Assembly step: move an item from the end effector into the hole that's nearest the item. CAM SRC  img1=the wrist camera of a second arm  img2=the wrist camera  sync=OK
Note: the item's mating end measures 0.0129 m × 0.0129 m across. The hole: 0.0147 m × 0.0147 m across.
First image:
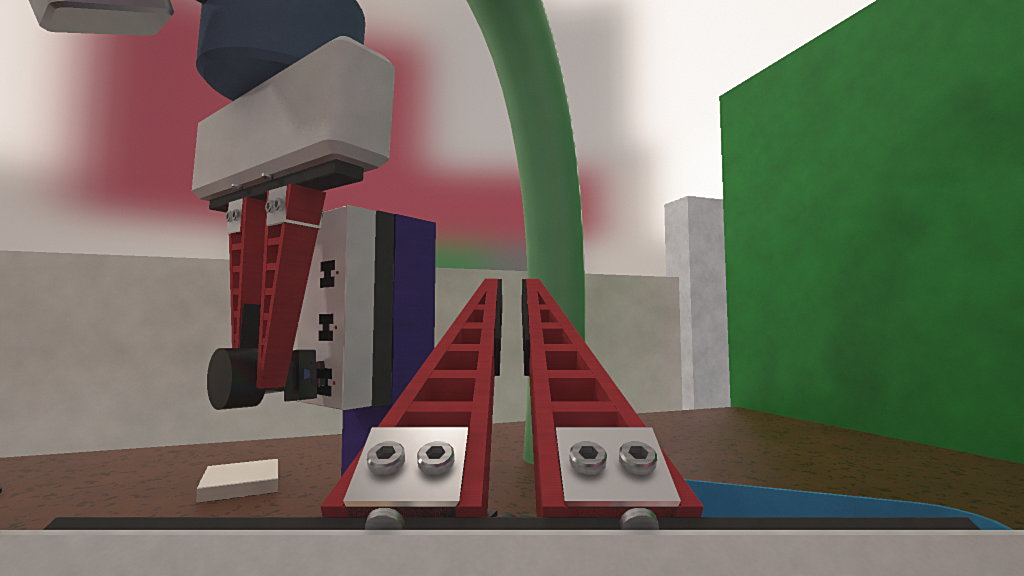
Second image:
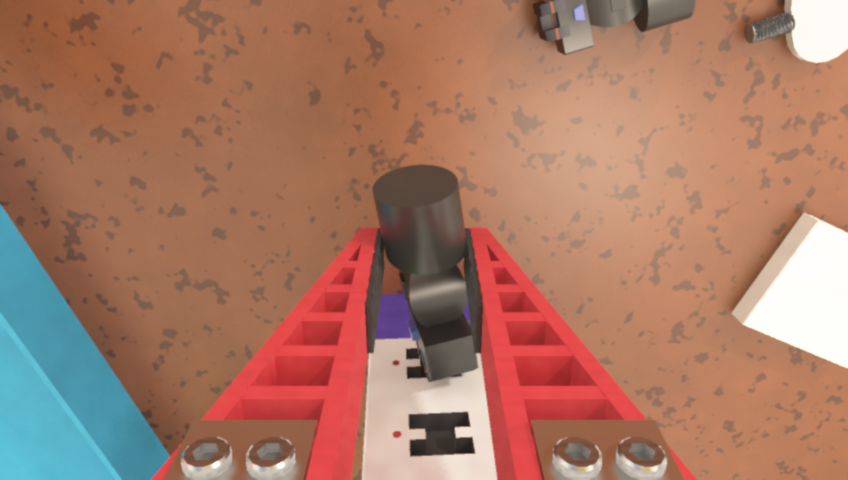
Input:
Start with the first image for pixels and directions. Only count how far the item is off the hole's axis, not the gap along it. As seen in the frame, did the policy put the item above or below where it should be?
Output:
Above
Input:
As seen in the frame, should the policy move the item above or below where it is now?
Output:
Below
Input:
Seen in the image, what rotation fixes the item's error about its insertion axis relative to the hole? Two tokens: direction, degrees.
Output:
clockwise 8.9
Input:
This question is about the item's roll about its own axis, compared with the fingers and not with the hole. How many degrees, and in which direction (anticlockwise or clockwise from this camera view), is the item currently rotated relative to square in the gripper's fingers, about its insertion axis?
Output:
12.0°, anticlockwise
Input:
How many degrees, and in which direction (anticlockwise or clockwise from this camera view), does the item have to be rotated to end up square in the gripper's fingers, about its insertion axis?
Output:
12.0°, clockwise
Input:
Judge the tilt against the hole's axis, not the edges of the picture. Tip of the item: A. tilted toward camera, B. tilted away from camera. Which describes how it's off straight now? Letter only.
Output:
B
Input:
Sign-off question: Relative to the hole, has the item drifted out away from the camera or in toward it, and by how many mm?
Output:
Out away from the camera, 3.0 mm
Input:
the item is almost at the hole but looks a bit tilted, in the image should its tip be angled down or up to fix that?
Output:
its tip should be angled up.
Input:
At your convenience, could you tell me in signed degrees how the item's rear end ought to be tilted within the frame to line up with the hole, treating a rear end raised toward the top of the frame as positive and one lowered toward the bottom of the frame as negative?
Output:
-1.9°
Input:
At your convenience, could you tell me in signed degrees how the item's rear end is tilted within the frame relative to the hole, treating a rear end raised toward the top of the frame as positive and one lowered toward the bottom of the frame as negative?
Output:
+1.9°
